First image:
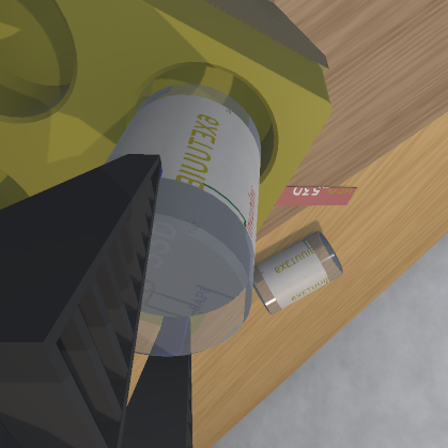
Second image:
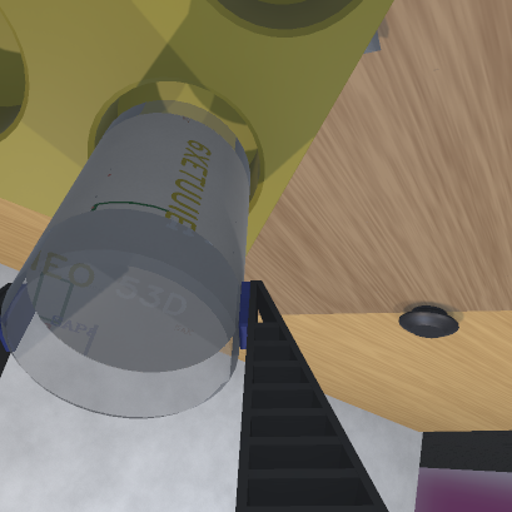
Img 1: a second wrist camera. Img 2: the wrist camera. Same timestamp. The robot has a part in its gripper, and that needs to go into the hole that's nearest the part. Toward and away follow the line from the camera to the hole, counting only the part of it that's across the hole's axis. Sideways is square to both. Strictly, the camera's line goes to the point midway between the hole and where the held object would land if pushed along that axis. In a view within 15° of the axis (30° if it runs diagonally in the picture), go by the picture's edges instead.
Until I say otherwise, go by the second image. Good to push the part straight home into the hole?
Yes. It's lined up and straight, so push it straight in.
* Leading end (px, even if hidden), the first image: (197, 146)
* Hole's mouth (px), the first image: (203, 140)
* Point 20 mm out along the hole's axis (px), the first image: (197, 161)
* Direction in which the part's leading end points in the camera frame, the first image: [0.00, -0.65, 0.76]
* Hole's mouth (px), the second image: (177, 168)
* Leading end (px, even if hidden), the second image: (175, 173)
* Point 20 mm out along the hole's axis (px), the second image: (169, 193)
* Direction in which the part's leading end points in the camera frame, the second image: [0.00, -0.64, 0.76]
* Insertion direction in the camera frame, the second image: [-0.01, -0.64, 0.76]
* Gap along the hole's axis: 8 mm
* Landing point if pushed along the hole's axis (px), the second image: (178, 164)
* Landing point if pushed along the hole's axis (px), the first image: (199, 139)

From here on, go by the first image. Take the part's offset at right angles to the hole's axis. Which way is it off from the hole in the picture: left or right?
Left
